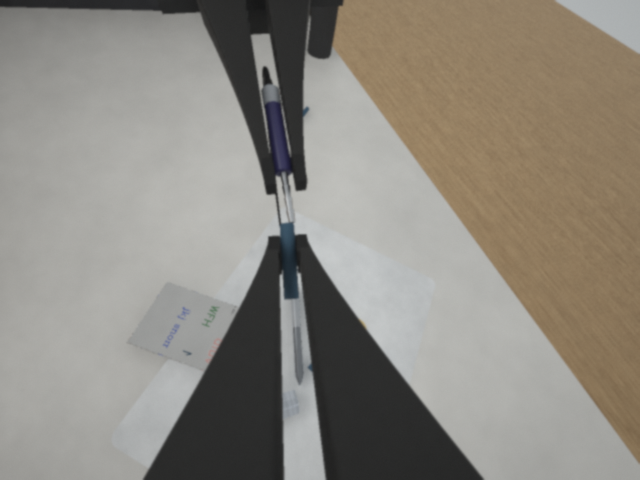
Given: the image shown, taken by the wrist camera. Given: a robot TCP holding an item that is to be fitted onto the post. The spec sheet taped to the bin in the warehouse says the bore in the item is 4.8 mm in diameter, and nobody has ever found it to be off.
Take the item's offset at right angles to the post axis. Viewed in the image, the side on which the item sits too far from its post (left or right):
Left

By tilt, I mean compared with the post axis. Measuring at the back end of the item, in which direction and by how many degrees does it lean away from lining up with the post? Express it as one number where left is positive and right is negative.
+5°

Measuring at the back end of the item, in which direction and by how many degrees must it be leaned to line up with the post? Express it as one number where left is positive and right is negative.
-5°
